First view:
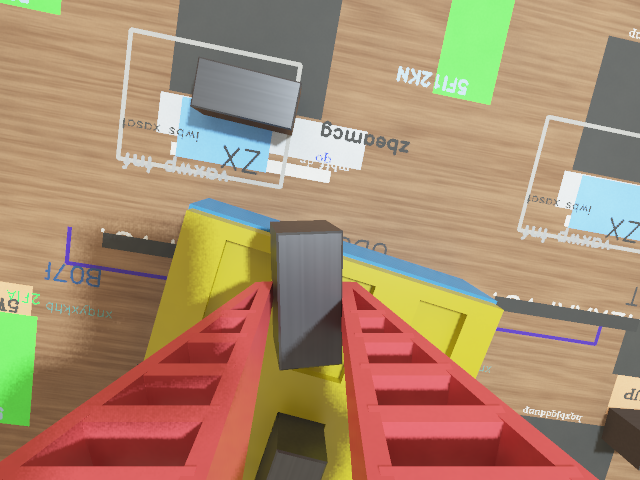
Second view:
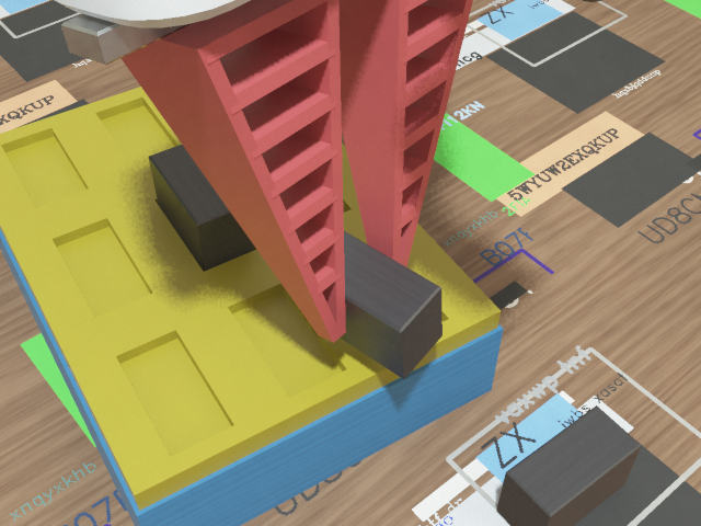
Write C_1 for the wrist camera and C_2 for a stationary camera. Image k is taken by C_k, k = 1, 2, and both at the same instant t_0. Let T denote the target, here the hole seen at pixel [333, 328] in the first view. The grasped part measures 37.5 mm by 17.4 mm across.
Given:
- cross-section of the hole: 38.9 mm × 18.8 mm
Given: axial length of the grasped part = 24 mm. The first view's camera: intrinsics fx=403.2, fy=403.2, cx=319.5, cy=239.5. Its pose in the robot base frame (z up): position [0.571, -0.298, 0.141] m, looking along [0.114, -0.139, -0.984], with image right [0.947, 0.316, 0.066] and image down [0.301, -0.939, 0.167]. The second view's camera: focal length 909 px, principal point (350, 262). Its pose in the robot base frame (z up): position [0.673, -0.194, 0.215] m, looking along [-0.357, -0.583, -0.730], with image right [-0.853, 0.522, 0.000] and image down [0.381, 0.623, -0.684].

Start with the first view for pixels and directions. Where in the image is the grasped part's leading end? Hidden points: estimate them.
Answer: (298, 278)
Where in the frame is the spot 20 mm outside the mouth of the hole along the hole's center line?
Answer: (339, 353)
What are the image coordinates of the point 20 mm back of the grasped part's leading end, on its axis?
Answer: (308, 298)
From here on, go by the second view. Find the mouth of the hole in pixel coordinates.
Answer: (285, 337)
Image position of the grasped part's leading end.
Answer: (370, 324)
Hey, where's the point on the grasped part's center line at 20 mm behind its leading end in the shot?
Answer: (365, 282)
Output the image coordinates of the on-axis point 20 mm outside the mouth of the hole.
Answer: (281, 292)
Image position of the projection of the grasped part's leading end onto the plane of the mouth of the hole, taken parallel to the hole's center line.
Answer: (369, 349)
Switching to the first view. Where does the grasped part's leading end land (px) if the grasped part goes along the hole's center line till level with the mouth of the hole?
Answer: (298, 270)
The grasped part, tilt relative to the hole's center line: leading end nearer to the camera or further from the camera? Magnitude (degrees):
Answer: Nearer, 2 degrees
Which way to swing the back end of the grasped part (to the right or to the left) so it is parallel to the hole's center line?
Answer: Left
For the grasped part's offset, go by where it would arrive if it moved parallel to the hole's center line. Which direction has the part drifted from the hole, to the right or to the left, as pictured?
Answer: It has drifted to the left.
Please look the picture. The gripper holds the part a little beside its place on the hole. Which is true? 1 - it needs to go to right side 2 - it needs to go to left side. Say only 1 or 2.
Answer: 1
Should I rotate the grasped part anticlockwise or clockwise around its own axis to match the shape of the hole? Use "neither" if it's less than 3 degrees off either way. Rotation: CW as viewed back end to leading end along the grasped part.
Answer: Clockwise
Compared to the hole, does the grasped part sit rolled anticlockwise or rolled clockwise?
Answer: Anticlockwise
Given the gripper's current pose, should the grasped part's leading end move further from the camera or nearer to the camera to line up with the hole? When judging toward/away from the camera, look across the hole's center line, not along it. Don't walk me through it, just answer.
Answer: Further
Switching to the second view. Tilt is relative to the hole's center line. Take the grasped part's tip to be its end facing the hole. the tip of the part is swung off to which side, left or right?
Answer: right
